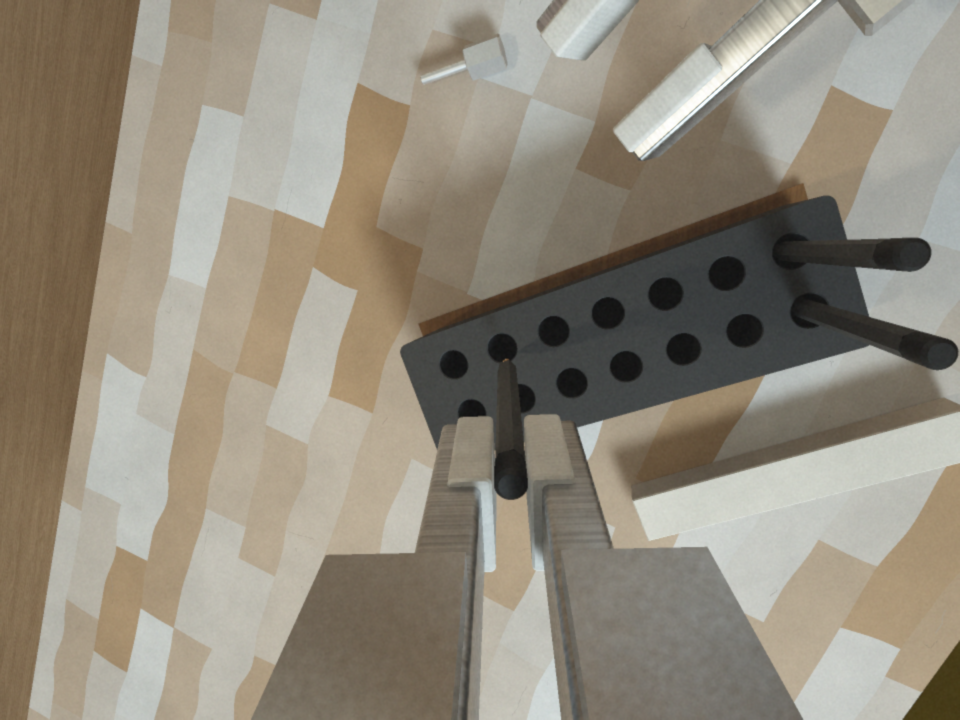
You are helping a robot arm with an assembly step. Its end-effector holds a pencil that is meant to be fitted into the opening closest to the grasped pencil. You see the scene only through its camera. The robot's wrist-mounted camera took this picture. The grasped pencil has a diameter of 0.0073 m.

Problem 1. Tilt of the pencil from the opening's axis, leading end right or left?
left
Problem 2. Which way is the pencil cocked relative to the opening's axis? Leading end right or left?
left
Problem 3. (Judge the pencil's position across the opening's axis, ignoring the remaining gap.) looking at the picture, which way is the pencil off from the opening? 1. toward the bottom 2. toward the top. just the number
1
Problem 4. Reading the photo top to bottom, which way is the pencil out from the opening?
Toward the bottom
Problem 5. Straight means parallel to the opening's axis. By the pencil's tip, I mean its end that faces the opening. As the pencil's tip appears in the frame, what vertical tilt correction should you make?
Tip tilted down
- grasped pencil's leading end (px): (506, 359)
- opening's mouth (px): (502, 348)
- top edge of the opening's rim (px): (502, 333)
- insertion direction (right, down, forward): [0.24, -0.19, 0.95]
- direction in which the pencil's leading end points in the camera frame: [0.04, -0.23, 0.97]
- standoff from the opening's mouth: 7.6 mm
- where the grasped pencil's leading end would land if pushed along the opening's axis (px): (509, 356)
